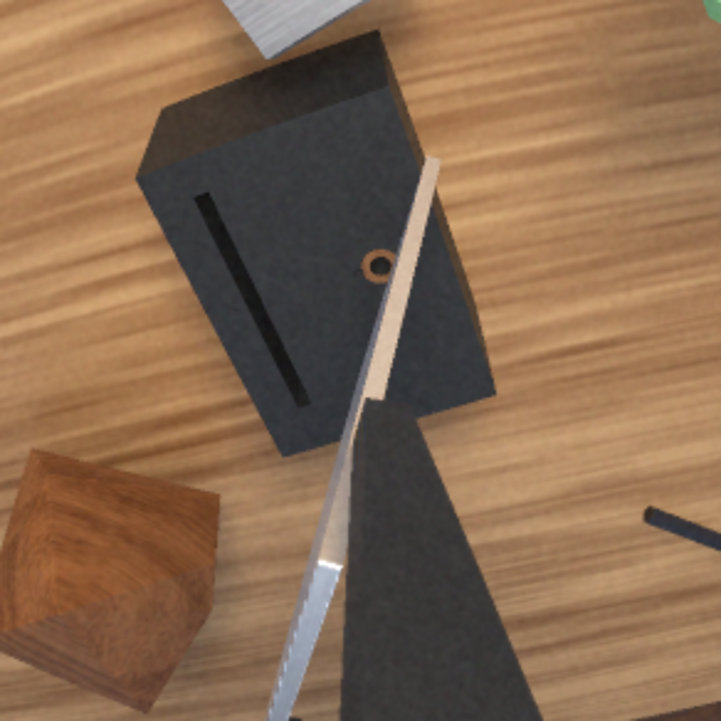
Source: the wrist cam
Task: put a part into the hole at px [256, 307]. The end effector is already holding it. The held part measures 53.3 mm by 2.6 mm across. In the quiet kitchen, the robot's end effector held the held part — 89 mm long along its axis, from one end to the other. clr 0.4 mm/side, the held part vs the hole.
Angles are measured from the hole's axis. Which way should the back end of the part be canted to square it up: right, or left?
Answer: It should be canted right.
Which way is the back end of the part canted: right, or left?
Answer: It's canted left.
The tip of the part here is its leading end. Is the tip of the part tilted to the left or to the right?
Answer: The tip is tilted to the right.
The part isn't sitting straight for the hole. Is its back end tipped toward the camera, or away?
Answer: Away
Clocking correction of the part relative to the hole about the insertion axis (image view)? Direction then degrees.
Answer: CCW 33 deg
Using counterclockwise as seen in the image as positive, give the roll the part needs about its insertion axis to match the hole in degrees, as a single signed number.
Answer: 33
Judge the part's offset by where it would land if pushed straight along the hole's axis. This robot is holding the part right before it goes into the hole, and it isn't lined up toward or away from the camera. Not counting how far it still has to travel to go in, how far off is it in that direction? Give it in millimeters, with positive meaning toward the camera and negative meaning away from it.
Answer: +13.2 mm
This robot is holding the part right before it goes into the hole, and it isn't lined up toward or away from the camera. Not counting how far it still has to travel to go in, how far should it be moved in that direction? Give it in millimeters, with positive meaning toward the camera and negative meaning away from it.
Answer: -13.2 mm
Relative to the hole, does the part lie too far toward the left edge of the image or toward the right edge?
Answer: It lies too far toward the right edge.
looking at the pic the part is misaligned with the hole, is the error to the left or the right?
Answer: to the right
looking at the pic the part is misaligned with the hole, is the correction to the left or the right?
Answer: to the left
